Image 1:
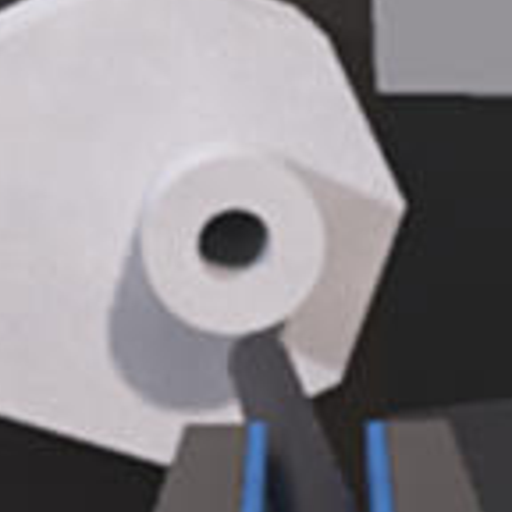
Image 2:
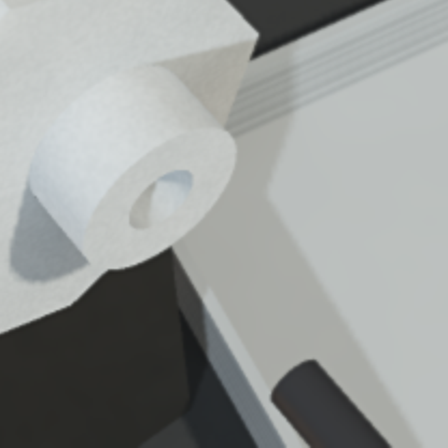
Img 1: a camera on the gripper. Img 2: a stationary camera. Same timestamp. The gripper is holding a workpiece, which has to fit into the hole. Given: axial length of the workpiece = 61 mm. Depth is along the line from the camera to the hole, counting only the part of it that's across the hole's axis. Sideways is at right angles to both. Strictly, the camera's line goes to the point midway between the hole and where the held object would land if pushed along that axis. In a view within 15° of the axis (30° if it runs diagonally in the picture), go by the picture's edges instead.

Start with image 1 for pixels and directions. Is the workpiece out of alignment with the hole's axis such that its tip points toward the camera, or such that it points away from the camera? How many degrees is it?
0°
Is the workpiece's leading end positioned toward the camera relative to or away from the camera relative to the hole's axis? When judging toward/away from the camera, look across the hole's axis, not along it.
away
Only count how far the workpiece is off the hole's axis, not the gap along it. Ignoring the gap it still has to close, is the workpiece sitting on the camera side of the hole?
No
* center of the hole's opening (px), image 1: (234, 245)
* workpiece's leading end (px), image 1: (259, 362)
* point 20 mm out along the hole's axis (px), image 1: (251, 287)
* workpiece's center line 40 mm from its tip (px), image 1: (307, 495)
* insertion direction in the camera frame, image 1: [-0.12, -0.16, 0.98]
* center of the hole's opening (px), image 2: (161, 199)
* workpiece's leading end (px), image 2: (294, 381)
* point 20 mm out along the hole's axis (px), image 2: (264, 318)
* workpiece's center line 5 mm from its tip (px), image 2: (321, 413)
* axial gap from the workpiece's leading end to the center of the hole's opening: 25.2 mm
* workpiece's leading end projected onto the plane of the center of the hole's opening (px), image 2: (164, 231)
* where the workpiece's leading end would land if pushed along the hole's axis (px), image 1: (236, 301)
